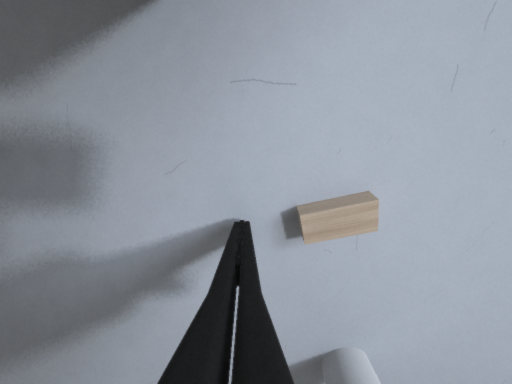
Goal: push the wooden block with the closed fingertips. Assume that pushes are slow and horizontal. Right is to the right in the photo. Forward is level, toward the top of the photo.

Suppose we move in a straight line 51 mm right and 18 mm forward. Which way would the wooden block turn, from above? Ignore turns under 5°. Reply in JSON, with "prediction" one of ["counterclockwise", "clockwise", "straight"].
{"prediction": "clockwise"}
